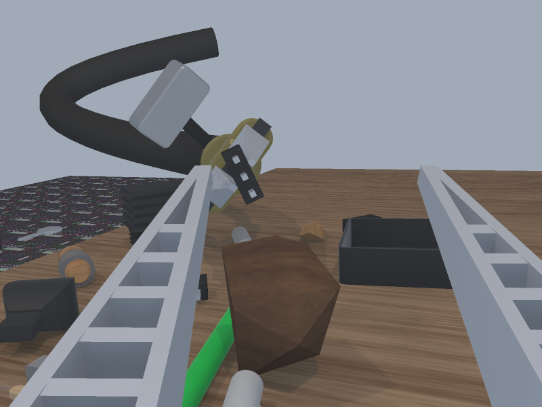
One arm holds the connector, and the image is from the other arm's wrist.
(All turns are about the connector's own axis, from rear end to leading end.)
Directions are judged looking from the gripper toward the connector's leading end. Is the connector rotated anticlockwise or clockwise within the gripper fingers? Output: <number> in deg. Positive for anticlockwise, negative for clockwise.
27.5
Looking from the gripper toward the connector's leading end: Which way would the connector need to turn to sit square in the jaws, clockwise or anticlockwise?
clockwise
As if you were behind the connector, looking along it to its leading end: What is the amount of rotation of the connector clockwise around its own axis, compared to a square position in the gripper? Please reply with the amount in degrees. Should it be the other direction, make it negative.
-27.5
